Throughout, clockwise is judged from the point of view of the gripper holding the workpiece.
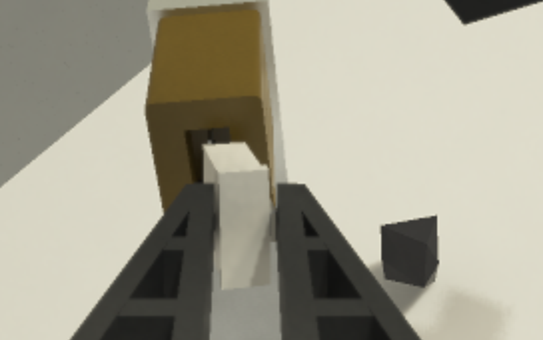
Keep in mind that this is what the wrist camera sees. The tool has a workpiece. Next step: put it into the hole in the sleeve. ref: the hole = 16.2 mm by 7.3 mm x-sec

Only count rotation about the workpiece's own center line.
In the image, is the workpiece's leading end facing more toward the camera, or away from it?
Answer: away
